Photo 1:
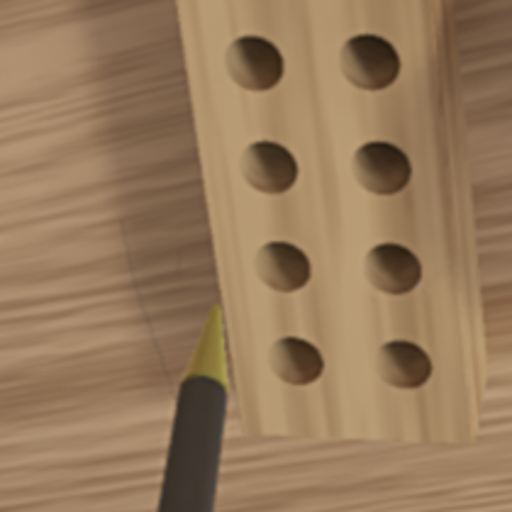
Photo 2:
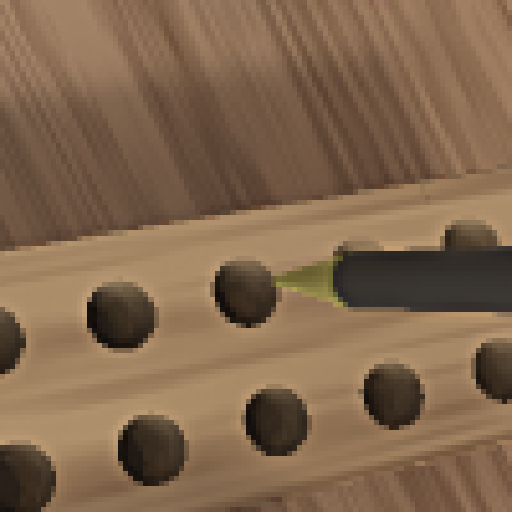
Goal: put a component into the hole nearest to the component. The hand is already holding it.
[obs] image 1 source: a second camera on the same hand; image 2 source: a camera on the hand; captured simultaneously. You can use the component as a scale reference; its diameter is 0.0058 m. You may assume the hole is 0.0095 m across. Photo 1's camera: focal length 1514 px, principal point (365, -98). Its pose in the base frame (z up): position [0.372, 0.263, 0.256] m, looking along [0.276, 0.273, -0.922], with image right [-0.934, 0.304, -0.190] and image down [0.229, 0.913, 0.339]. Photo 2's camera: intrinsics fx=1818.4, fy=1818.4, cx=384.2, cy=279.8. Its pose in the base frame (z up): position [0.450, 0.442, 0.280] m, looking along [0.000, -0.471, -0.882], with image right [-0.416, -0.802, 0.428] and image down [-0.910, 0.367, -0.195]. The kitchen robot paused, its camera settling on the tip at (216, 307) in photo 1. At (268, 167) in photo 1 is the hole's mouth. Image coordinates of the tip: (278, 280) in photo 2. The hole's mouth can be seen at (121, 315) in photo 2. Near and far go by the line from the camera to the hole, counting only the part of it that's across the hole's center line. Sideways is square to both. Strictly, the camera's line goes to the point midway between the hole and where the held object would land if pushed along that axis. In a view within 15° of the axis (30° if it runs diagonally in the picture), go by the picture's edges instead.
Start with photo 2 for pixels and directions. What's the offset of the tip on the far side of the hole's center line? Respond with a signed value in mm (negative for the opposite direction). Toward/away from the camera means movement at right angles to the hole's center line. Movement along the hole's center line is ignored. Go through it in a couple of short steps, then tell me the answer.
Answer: Photo 2: tip at (278, 280), hole at (121, 315)
Photo 1: tip at (216, 307), hole at (268, 167)
Let g be the gap along the axis, d the offset away from photo 2's camera, and s the offset downward in photo 2
s ≈ 5.4 mm
In photo 2 it looks 16.6 mm out along the axis: 0.35 g + 0.94 d - 0.03 s = 16.6
In photo 1 it looks 18.7 mm out along the axis: 0.55 g - 0.57 d - 0.61 s = 18.7
Solving: g = 42.2 mm, d = 2.1 mm
Answer: 2.1
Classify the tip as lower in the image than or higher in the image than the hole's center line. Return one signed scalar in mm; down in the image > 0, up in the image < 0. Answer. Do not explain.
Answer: 5.4
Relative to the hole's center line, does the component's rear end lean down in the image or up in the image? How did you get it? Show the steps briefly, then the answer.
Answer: Tip at (278, 280)
30 mm back along its center line: (415, 280)
If it were straight, that would be at (396, 218)
The difference has a component of 62.8 px down in the image
At about 10.47 px/mm, that's 62.8 / 10.47 = 6.0 mm
Its rear end leans asin(6.0 / 30) = 12° that way, so its tip points up in the image
Answer: down
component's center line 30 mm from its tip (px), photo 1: (193, 461)
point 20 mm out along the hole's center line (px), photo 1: (233, 237)
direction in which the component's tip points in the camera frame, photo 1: [-0.01, -0.30, 0.95]
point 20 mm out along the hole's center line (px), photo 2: (171, 285)
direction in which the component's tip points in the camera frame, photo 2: [-0.49, 0.00, 0.87]
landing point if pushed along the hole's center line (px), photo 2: (155, 343)
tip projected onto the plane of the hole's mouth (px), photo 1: (293, 146)
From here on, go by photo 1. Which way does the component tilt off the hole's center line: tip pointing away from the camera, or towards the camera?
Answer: away
